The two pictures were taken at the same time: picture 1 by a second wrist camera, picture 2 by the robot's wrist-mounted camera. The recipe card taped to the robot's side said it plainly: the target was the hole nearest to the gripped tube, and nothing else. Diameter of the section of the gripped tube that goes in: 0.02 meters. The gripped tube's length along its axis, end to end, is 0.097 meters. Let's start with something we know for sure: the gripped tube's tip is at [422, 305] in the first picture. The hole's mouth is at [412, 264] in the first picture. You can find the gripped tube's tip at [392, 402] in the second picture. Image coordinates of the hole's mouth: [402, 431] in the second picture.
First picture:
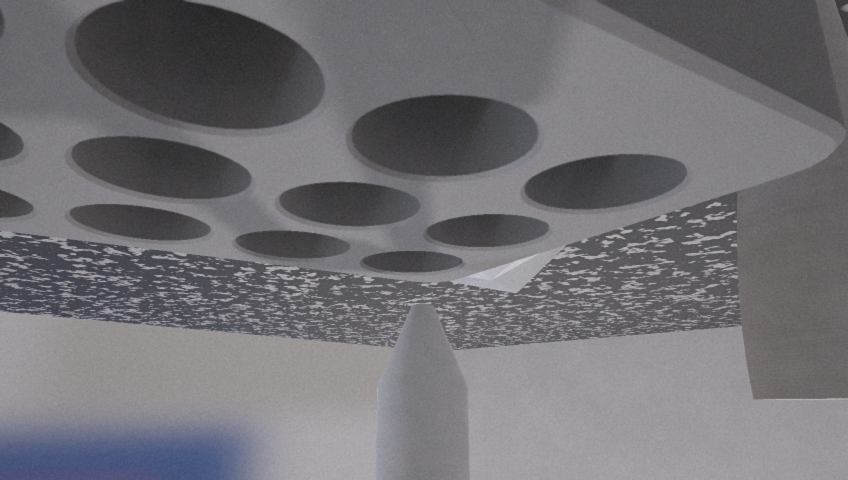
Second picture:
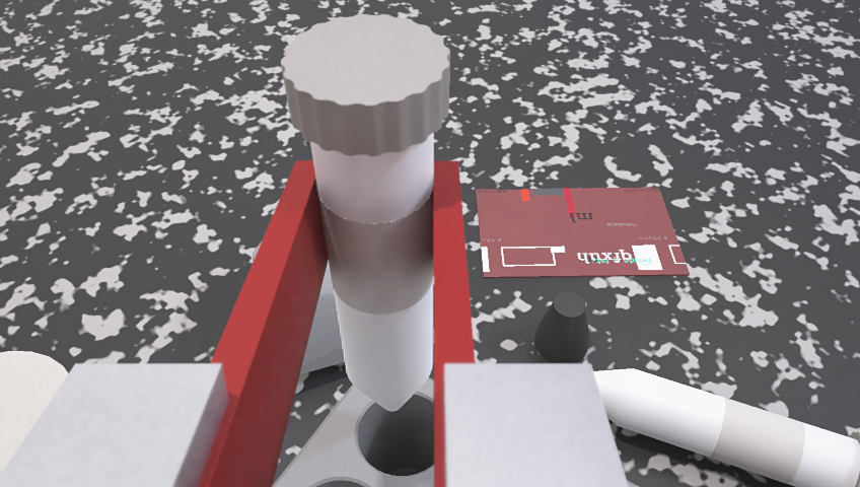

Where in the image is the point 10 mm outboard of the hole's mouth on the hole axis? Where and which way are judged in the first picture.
[412, 307]
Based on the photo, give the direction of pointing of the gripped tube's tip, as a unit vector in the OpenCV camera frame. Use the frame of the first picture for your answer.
[0.00, -0.96, 0.29]
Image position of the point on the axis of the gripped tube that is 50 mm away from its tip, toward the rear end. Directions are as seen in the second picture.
[382, 266]
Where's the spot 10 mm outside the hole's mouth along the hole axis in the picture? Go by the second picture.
[401, 410]
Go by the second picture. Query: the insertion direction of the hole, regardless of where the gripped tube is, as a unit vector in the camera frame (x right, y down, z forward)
[0.00, 0.70, 0.72]
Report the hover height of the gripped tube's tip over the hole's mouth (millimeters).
9.0 mm
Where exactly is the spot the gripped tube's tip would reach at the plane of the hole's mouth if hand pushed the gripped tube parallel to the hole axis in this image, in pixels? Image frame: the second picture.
[393, 421]
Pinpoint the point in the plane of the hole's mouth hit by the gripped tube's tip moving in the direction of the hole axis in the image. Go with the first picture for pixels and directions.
[422, 267]
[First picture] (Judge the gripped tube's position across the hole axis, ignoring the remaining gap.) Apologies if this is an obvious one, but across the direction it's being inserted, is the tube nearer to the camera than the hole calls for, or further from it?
further
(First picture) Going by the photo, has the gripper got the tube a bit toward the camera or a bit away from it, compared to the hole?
A bit away from the camera, 2.8 mm.
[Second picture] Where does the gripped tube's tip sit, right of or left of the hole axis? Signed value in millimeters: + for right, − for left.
-2.1
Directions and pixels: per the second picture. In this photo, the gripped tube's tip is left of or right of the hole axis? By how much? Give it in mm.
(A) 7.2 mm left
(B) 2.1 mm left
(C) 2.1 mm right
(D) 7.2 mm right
B
